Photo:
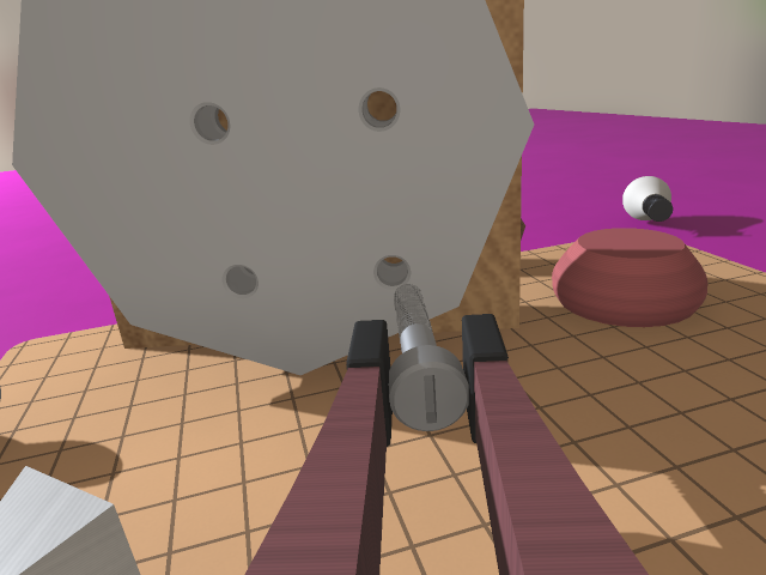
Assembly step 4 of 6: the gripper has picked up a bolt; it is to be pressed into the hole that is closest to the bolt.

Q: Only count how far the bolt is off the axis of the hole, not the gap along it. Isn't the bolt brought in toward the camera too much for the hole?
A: No
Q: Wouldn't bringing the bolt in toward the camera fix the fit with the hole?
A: Yes
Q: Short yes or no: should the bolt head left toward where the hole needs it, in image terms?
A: Yes
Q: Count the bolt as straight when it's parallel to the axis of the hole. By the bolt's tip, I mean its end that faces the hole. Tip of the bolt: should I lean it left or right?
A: Right.
